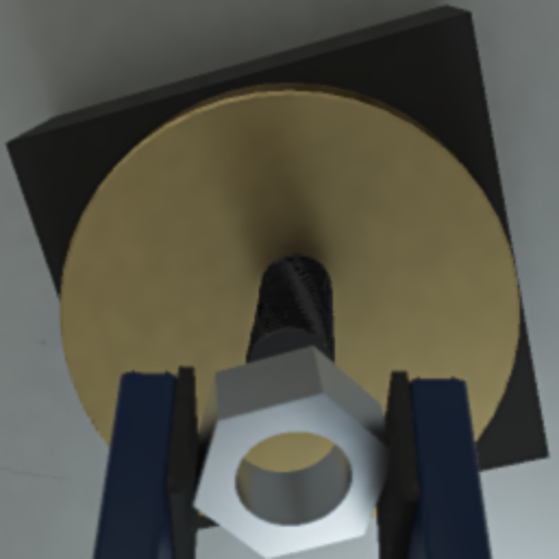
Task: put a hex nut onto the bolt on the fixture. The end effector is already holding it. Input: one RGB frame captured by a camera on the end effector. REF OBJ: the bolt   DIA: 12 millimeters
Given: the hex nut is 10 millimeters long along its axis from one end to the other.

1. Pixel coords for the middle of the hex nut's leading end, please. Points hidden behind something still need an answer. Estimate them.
(285, 427)
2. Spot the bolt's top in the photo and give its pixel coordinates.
(289, 371)
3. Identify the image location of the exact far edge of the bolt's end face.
(286, 412)
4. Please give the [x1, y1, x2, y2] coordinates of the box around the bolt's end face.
[246, 329, 333, 412]
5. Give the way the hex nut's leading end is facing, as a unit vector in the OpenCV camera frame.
[-0.04, -0.55, 0.83]
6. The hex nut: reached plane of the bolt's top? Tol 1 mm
No
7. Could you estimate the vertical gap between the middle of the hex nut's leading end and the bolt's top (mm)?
18.3 mm
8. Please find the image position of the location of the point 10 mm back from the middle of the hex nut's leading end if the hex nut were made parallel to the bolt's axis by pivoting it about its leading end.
(282, 464)
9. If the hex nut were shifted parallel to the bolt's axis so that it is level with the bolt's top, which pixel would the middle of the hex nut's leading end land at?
(290, 372)
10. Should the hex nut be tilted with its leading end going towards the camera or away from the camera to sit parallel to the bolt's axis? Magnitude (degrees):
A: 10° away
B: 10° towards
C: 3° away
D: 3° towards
A
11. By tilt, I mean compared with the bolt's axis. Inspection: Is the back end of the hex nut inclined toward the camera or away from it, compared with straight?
The back end is inclined 10° away from the camera.
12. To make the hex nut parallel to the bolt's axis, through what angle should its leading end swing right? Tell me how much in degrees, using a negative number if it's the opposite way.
7
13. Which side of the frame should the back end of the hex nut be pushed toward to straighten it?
Left
